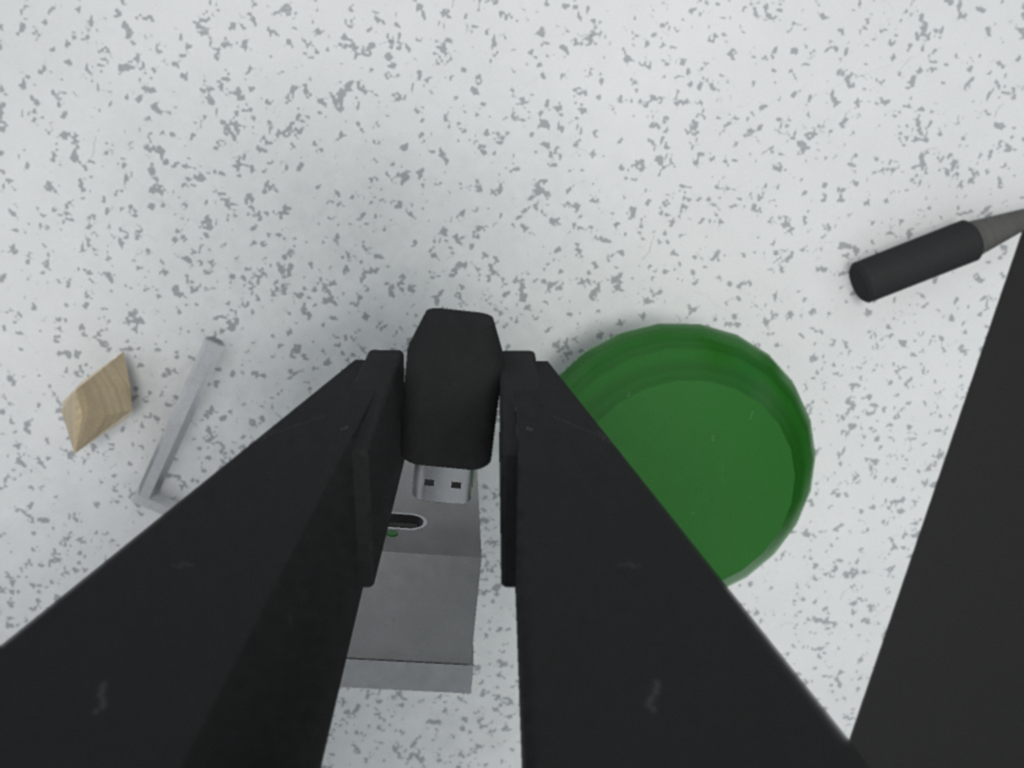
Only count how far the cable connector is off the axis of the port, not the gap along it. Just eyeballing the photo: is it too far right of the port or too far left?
It's too far right.

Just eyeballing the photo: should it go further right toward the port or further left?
It should go further left.

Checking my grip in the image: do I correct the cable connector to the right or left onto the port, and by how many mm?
Left, 8.1 mm

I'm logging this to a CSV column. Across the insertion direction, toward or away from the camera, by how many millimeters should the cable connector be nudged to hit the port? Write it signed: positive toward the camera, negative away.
-8.1

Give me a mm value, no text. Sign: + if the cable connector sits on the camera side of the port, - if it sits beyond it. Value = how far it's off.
8.1

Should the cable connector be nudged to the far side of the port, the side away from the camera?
Yes

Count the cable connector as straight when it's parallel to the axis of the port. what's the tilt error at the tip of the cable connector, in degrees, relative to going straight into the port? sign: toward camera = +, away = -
-7°

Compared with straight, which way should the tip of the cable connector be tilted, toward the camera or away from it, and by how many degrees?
Toward the camera, 7°

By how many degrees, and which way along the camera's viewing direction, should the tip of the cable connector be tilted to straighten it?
7° toward the camera
